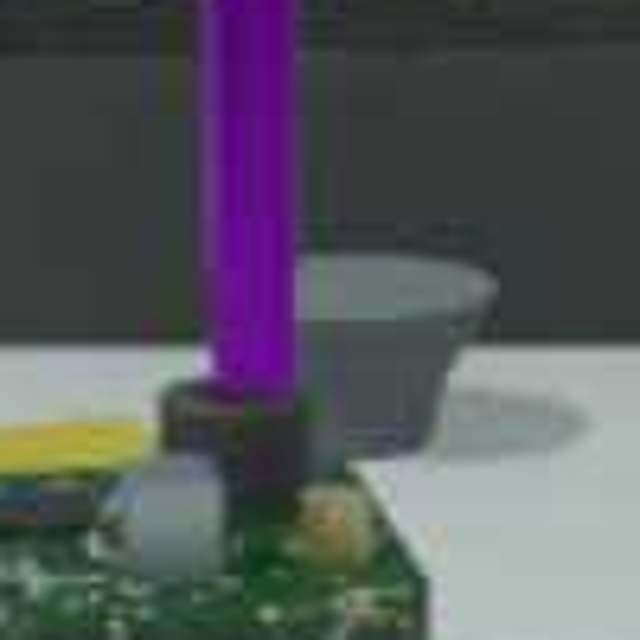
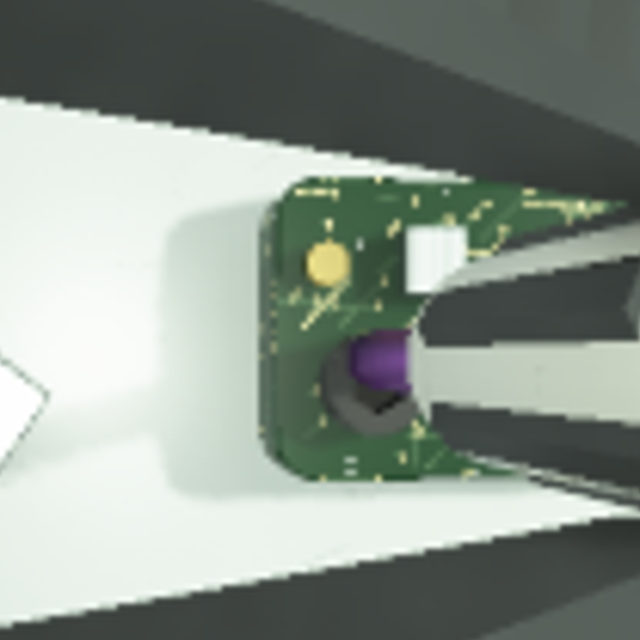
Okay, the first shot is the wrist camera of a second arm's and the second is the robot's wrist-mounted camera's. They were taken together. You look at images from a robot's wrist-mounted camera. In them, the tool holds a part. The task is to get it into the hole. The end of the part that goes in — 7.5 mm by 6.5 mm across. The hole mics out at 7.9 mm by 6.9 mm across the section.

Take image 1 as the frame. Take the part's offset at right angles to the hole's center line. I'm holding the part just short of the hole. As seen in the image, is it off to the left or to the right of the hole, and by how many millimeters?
To the right, 1.6 mm
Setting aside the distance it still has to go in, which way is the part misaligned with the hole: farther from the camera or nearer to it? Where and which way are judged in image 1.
Nearer
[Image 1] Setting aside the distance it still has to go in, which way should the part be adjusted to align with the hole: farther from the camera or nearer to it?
Farther
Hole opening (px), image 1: (234, 391)
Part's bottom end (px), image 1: (253, 388)
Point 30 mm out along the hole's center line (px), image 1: (235, 37)
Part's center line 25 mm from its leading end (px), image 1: (250, 91)
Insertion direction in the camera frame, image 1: [0.04, 0.92, 0.38]
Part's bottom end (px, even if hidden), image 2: (372, 360)
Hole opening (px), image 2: (379, 384)
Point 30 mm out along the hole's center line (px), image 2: (424, 387)
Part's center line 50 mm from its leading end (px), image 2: (460, 359)
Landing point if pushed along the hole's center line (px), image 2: (370, 360)
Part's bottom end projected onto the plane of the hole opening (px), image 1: (253, 400)
